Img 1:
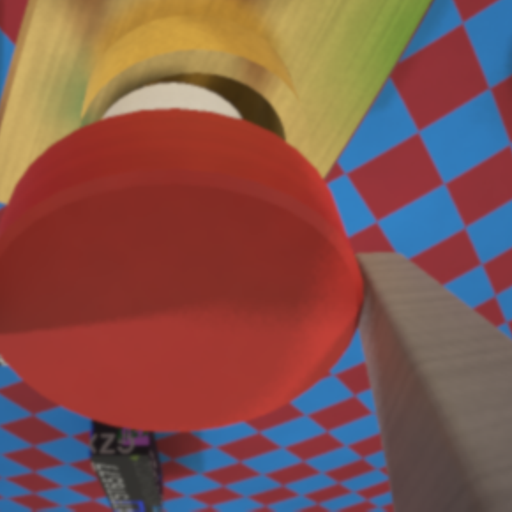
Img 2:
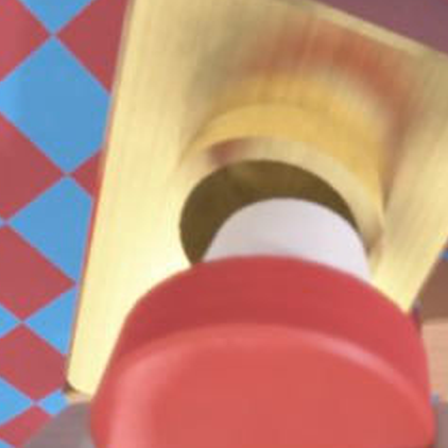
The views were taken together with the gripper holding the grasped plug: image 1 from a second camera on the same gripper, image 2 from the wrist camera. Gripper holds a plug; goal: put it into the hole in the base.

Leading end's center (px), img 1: (172, 155)
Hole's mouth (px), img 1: (193, 154)
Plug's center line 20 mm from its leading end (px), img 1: (171, 232)
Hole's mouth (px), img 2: (269, 241)
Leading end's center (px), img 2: (289, 262)
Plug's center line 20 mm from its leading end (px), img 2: (278, 345)
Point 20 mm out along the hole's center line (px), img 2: (251, 313)
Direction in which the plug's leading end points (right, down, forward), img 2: [0.00, -0.64, 0.77]
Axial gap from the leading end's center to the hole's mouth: 3.2 mm
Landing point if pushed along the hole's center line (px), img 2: (291, 252)
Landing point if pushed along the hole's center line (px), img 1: (171, 144)
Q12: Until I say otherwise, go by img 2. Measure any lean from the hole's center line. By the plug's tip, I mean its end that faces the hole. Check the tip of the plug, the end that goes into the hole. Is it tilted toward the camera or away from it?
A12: Toward the camera
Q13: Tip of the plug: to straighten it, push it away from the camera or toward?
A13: Away
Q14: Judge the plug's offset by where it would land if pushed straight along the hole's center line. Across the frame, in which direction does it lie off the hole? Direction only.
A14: right
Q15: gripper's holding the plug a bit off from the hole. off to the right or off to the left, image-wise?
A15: to the right
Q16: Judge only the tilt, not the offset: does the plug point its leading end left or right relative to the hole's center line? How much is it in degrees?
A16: 2 degrees left
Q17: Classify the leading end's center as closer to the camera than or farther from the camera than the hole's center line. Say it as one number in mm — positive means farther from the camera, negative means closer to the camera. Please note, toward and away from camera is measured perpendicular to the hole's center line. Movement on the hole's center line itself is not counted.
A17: +1.1
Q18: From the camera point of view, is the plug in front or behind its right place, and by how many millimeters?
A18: Behind, 1.1 mm
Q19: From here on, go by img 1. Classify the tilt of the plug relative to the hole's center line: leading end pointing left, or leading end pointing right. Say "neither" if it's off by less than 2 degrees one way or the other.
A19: neither
